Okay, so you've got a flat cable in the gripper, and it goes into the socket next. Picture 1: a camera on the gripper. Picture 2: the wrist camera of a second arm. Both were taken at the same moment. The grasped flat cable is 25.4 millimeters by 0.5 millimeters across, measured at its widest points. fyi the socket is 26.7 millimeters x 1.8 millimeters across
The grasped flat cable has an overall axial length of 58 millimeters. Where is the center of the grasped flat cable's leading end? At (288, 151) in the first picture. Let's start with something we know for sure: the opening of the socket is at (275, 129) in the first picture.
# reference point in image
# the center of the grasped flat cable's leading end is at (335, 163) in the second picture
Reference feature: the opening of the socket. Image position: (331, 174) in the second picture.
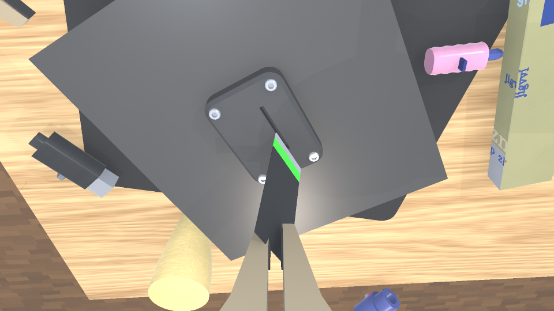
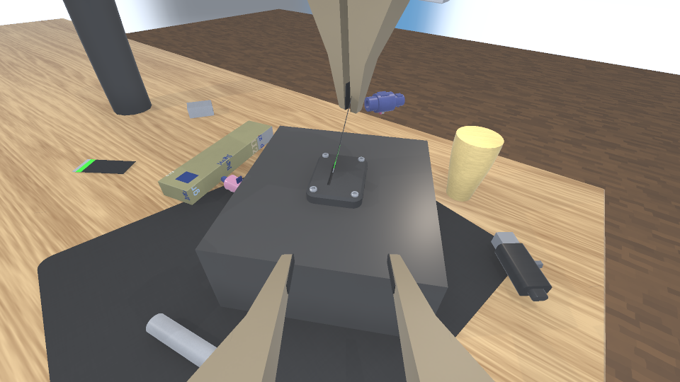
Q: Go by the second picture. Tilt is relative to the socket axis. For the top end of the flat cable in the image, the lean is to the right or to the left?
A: right
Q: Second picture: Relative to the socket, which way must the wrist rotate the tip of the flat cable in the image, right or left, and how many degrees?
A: Right, 10.3 degrees
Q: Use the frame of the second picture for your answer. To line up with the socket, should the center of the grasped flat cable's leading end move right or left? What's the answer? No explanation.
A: Left
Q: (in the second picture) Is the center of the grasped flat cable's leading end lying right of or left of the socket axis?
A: Right
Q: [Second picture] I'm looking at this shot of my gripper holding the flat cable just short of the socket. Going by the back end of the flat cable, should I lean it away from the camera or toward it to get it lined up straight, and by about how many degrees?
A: Away from the camera, 1.7°
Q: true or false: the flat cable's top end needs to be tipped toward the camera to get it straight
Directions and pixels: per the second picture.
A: false
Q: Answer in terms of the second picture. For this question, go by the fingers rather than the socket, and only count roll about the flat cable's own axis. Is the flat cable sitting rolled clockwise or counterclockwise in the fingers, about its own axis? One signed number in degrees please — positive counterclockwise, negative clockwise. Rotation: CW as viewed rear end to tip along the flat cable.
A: 30.0
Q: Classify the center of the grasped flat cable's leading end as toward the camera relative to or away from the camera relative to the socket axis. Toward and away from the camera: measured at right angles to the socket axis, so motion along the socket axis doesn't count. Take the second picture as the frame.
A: Away
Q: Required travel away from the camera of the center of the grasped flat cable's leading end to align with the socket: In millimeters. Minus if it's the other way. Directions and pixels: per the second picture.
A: -14
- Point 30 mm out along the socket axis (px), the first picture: (277, 168)
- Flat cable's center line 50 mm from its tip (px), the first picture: (275, 234)
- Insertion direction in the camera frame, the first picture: [-0.03, -0.58, 0.81]
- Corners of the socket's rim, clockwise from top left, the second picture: (333, 164), (335, 164), (329, 184), (327, 184)
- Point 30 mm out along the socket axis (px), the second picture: (332, 138)
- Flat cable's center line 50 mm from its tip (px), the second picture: (349, 104)
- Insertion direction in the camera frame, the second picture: [-0.03, 0.77, 0.64]
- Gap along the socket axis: 0 mm
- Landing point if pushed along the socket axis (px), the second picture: (335, 163)
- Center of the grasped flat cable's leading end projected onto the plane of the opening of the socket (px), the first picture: (288, 151)
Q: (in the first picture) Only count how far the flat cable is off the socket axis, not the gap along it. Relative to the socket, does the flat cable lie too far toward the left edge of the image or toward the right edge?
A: It lies too far toward the right edge.
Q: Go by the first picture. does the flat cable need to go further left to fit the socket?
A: yes
